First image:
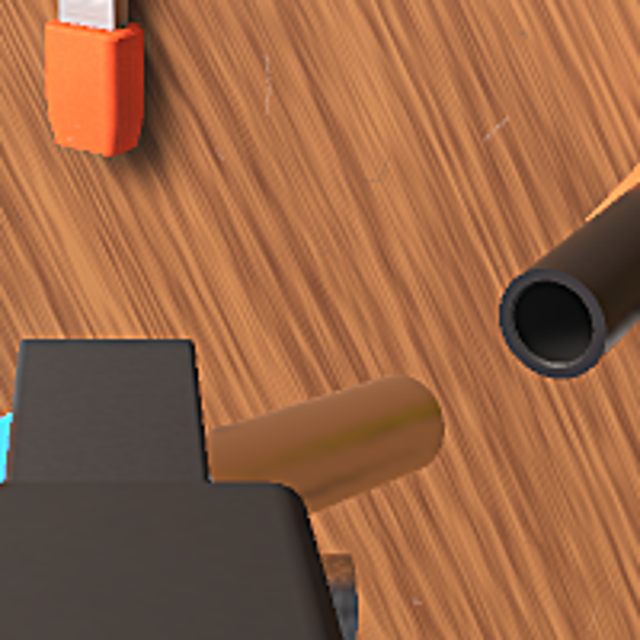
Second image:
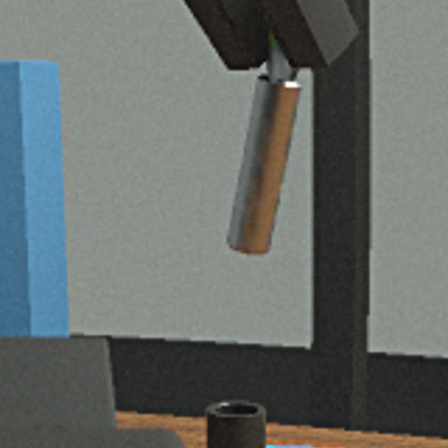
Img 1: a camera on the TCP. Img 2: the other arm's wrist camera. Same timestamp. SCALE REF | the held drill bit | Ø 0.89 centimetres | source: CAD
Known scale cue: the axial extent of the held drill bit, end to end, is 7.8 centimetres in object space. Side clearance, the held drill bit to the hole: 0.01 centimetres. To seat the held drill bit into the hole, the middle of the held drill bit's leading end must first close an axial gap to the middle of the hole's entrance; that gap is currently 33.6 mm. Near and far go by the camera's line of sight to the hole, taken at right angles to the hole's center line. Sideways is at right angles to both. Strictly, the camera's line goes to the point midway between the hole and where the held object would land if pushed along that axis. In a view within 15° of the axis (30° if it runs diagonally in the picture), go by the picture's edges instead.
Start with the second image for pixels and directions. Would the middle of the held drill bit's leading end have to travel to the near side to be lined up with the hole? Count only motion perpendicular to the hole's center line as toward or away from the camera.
no
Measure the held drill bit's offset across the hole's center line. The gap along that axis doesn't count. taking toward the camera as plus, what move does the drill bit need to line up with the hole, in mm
-2.1 mm
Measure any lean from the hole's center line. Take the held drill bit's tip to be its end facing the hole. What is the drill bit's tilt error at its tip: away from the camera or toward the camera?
The tip is off by 7° away from the camera.
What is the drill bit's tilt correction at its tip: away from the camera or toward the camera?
The tip needs 7° toward the camera.
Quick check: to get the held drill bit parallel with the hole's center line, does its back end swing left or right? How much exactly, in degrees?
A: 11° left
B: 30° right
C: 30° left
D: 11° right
A
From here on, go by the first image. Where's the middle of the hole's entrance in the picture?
[551, 324]
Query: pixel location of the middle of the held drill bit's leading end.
[405, 422]
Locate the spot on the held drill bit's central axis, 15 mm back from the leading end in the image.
[315, 454]
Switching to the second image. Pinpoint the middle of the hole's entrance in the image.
[236, 409]
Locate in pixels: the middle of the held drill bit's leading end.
[247, 250]
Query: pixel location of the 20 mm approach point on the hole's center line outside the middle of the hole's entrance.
[236, 314]
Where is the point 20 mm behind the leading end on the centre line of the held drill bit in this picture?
[266, 153]
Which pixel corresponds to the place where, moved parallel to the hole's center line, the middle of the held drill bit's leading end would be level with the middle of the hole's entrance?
[246, 412]
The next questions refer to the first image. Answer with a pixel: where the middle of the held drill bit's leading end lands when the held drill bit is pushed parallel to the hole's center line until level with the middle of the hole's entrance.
[553, 297]
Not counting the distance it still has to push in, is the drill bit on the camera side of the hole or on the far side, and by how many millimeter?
On the camera side, 2.4 mm.
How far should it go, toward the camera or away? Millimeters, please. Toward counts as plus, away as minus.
-2.4 mm
